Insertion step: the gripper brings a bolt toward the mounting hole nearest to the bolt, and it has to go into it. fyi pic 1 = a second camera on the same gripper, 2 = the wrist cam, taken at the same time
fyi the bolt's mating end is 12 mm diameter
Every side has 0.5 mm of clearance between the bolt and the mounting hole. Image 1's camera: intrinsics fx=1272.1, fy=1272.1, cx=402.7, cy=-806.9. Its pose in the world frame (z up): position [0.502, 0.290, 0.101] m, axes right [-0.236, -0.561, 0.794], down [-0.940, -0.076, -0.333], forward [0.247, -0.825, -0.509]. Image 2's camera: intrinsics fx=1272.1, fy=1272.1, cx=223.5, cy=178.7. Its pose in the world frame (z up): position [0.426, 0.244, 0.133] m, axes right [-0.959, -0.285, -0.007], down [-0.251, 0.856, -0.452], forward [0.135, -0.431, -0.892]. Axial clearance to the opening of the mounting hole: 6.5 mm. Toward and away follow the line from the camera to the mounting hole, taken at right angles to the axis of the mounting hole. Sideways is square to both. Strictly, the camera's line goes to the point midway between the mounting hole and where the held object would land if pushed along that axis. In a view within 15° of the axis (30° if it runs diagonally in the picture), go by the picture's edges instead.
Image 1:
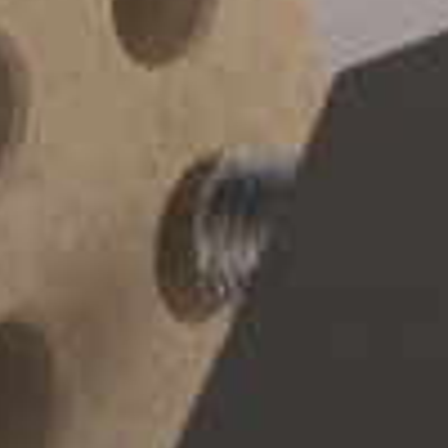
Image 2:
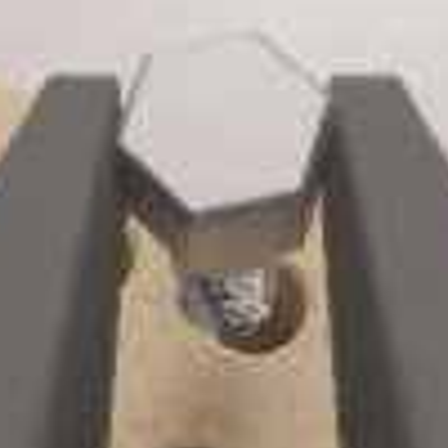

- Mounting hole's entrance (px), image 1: (209, 240)
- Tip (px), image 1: (235, 223)
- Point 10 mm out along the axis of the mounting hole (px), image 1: (284, 249)
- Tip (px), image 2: (224, 293)
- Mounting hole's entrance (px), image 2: (254, 303)
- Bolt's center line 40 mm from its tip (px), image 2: (224, 129)
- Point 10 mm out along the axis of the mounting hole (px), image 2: (255, 271)
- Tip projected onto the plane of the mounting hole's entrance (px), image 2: (224, 313)
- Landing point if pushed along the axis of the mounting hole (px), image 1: (187, 218)
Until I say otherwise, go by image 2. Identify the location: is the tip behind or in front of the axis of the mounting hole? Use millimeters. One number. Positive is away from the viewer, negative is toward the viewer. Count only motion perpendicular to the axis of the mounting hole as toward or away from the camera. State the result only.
-1.4
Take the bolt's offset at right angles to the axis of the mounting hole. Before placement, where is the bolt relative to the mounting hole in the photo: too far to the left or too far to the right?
It's too far to the left.
